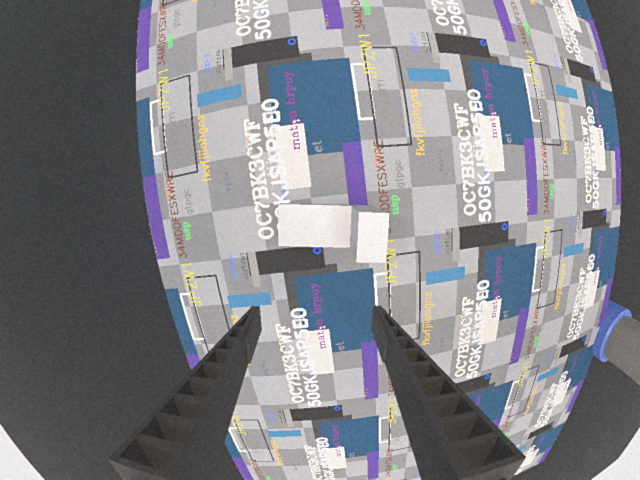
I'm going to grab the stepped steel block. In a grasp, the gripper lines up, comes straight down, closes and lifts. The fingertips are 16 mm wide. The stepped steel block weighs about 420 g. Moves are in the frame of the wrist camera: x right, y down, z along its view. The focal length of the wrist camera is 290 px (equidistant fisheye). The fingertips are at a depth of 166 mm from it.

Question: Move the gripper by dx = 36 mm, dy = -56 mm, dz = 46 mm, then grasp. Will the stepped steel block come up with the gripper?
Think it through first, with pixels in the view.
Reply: Open fingertips: [321, 226] and [408, 227]
Their height above the table: 24 mm
Way in: clear.
The fingers overlap it by 27 mm from their tips.
Width at the pads: 19 mm
Once gripped, the pads press on it head-on.
Weight: about 420 g
Center of mass: [345, 228], 15 mm horizontally from the middle of where it's gripped
The pads can hold that.
Answer: Yes

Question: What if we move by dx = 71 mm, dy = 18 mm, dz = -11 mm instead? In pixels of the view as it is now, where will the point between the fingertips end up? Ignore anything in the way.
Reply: [435, 347]

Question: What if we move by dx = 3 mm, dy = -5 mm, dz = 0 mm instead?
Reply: [321, 311]

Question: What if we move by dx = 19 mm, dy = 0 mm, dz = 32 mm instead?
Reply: [343, 306]

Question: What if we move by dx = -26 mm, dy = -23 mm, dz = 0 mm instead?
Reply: [271, 279]

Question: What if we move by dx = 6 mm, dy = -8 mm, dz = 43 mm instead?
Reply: [324, 292]

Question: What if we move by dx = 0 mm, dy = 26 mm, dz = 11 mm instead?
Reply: [316, 351]

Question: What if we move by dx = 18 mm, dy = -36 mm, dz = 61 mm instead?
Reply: [339, 252]
